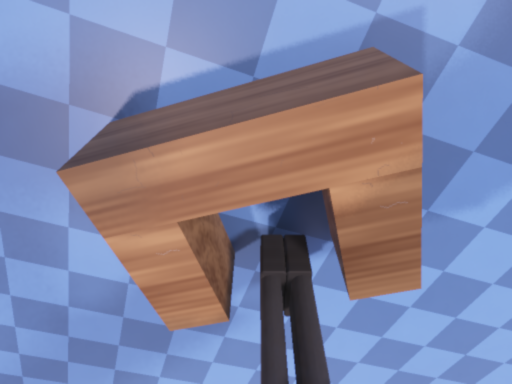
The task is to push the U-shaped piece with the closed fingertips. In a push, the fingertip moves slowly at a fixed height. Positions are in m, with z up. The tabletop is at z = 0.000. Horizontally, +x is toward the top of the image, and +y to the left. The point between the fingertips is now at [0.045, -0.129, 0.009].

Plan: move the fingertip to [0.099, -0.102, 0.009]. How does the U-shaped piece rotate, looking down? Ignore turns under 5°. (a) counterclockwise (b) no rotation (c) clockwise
c
